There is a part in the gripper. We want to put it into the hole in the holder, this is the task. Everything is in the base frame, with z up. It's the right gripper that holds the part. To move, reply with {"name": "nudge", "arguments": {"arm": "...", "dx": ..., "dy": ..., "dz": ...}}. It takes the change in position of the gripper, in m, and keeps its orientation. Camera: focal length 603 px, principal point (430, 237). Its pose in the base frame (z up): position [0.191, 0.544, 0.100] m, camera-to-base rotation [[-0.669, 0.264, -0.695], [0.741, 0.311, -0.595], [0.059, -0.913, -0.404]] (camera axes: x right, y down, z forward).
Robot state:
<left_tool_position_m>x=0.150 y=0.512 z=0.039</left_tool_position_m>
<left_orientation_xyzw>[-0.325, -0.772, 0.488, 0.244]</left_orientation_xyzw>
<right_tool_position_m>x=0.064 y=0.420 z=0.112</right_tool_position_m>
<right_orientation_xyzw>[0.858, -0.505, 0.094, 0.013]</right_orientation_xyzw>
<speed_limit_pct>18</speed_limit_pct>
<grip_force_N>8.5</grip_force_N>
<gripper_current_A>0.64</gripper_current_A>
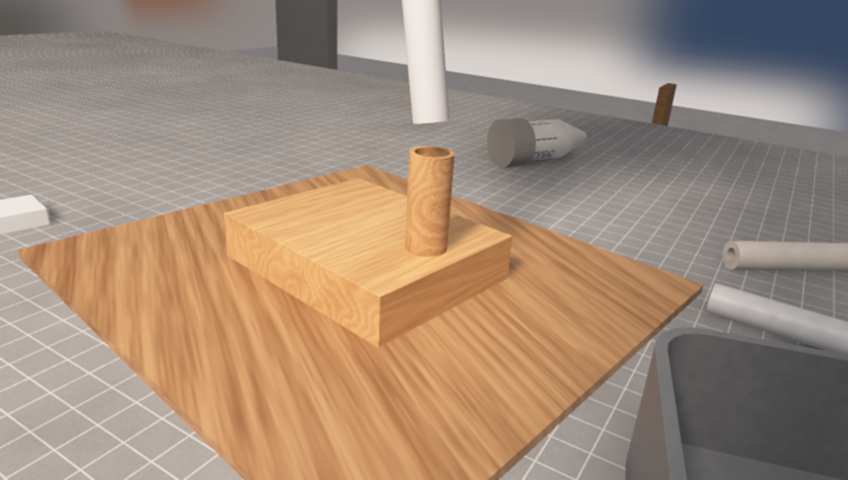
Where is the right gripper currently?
x=0.064 y=0.420 z=0.112
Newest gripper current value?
0.64 A
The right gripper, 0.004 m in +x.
{"name": "nudge", "arguments": {"arm": "right", "dx": 0.004, "dy": 0.000, "dz": 0.000}}
